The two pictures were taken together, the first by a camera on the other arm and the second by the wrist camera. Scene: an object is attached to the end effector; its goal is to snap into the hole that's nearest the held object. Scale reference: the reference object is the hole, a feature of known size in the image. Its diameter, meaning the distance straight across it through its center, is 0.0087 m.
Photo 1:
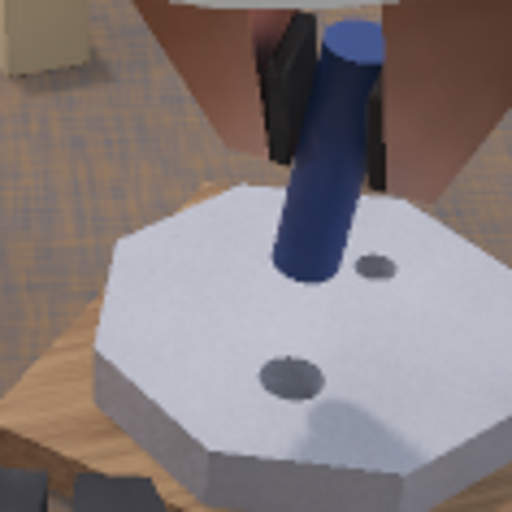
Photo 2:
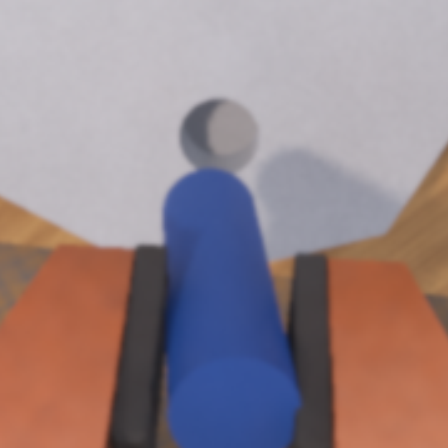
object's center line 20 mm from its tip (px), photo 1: (338, 134)
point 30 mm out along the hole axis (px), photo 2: (207, 247)
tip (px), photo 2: (208, 212)
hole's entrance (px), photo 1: (291, 378)
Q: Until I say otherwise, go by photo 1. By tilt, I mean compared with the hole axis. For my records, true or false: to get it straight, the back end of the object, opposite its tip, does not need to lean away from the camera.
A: False
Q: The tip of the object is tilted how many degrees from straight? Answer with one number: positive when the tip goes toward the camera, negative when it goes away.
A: -3°
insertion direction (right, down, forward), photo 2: [0.04, -0.41, 0.91]
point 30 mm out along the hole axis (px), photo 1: (318, 198)
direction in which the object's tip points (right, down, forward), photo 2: [-0.05, -0.44, 0.90]
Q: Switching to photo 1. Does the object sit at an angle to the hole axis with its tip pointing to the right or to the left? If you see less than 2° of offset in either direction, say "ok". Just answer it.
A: left
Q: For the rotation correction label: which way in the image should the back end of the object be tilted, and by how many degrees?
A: Left, 5°
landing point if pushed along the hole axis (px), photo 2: (216, 142)
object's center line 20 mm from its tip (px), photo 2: (222, 317)
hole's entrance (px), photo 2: (219, 137)
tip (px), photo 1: (305, 260)
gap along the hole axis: 20.6 mm
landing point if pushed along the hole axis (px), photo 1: (288, 380)
